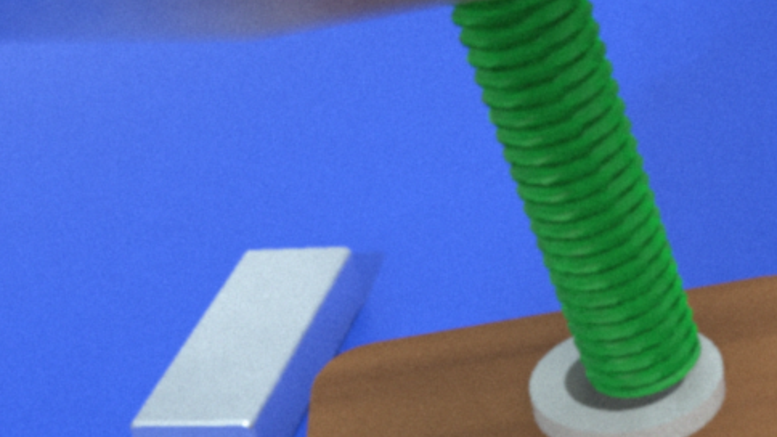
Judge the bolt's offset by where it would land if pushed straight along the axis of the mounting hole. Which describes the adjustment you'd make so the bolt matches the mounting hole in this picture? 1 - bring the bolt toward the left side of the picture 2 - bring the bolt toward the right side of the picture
1

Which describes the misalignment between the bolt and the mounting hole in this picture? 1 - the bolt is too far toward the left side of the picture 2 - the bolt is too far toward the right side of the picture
2

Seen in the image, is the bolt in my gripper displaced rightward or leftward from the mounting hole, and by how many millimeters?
Rightward, 3 mm

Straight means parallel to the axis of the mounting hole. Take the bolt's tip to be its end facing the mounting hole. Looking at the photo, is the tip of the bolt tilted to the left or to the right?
To the right.

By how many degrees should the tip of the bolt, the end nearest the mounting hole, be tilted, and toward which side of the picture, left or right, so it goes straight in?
9° to the left
